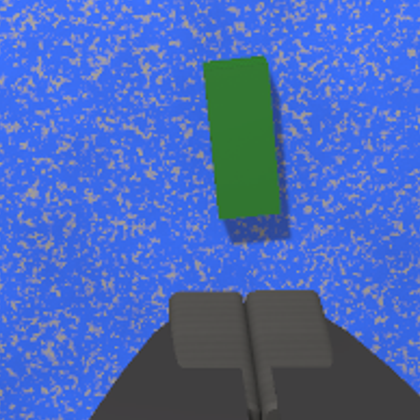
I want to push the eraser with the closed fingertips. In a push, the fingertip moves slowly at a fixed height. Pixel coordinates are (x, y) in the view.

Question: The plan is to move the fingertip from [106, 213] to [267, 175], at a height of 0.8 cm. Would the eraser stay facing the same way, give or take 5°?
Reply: No.

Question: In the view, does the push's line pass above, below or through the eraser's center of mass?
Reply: Below it

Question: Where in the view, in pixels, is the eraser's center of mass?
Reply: [241, 137]

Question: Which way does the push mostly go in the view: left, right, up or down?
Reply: right
